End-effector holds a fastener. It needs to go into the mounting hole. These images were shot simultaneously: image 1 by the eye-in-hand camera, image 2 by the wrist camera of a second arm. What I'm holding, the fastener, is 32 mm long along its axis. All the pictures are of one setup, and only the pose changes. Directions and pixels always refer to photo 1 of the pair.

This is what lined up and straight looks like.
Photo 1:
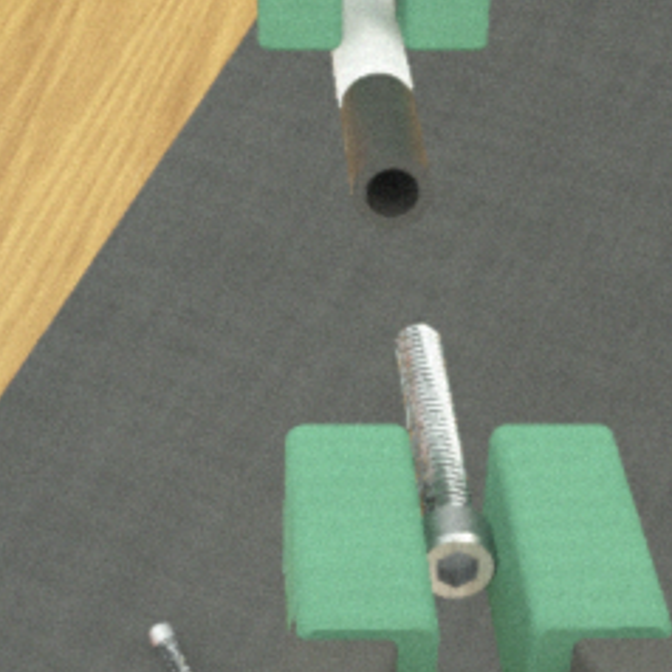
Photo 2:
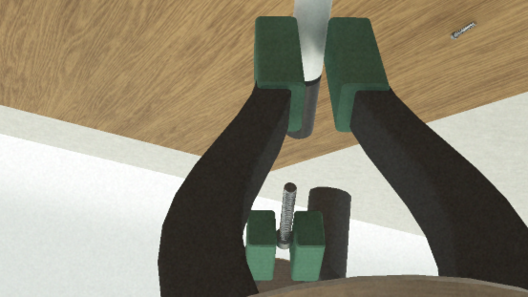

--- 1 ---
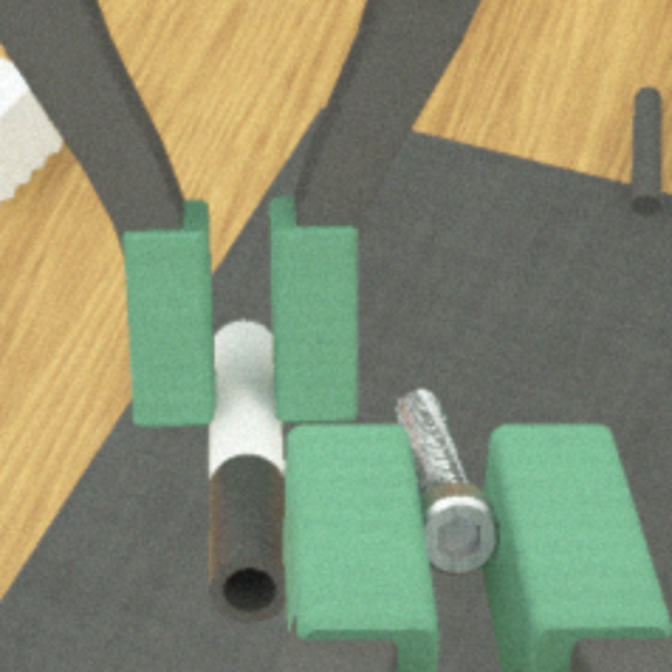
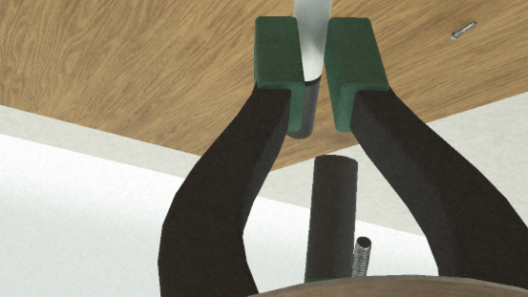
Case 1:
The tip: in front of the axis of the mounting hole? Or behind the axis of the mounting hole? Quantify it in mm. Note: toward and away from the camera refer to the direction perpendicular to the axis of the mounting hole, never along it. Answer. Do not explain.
in front, 25.8 mm
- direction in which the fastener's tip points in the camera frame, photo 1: [-0.02, -0.31, 0.95]

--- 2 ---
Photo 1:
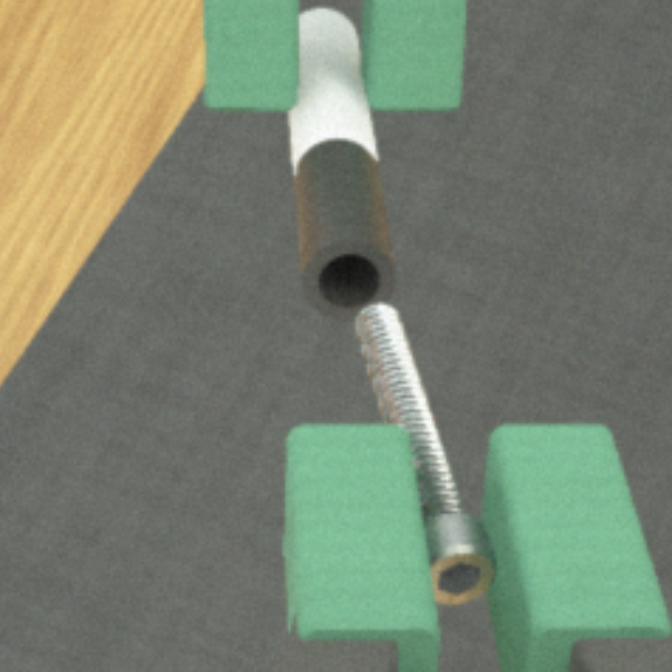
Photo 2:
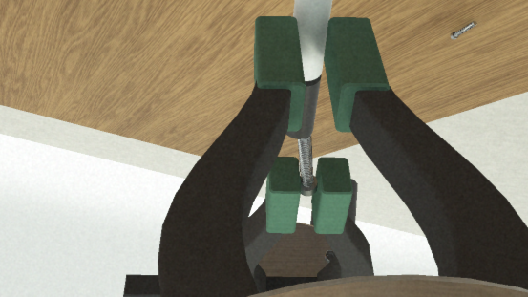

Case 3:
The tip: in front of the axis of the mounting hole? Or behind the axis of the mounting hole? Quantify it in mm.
behind, 1.7 mm
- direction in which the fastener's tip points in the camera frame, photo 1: [-0.15, -0.65, 0.74]
